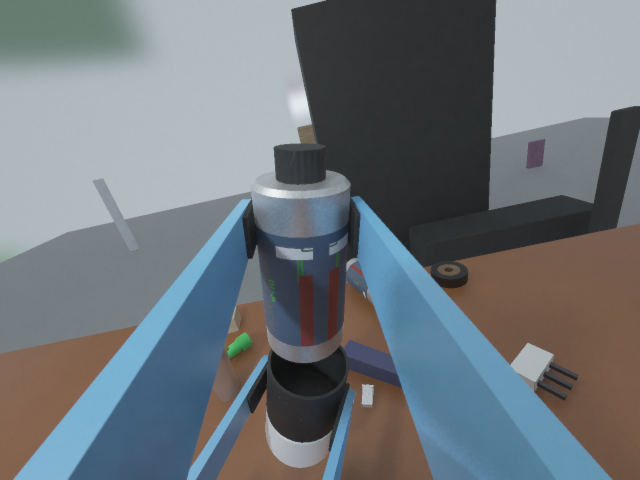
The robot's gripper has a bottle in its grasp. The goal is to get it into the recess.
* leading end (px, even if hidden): (305, 333)
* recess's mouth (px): (308, 360)
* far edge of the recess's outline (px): (311, 332)
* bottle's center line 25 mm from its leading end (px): (304, 295)
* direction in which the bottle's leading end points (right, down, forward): [0.00, 0.90, 0.43]
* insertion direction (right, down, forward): [-0.10, 0.90, 0.42]
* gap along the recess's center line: 17 mm
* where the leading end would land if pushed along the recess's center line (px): (303, 356)
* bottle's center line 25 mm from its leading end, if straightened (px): (309, 295)

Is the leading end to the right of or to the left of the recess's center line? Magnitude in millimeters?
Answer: left, 3 mm

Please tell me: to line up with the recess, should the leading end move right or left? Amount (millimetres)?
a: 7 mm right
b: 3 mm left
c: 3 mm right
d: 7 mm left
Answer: c

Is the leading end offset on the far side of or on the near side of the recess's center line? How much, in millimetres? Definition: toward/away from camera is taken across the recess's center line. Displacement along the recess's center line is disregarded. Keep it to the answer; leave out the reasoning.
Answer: far side, 2 mm

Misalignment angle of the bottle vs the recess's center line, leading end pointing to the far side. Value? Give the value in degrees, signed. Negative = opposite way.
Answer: +1

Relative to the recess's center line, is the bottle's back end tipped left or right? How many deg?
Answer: left, 6 deg
